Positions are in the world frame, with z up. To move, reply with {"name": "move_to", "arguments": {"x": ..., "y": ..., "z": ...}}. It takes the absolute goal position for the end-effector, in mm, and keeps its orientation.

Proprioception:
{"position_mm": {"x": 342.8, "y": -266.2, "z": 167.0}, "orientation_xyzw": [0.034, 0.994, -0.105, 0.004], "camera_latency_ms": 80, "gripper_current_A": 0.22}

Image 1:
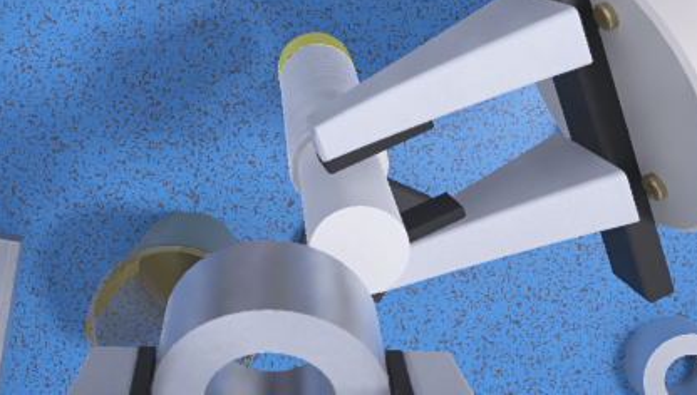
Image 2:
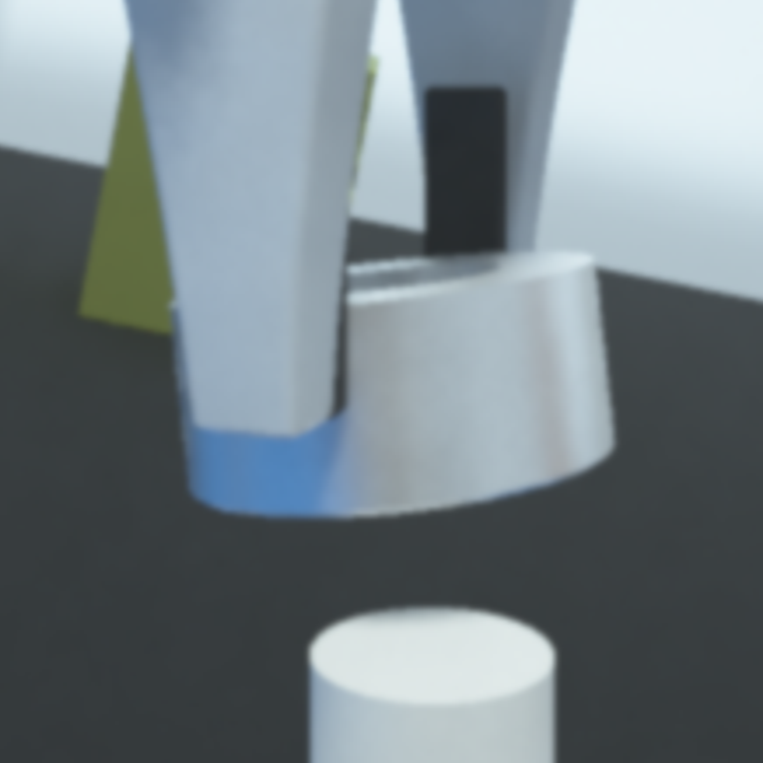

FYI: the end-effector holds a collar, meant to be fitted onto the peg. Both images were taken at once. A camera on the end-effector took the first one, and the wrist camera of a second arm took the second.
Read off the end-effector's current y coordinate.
-266.2
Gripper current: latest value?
0.22 A
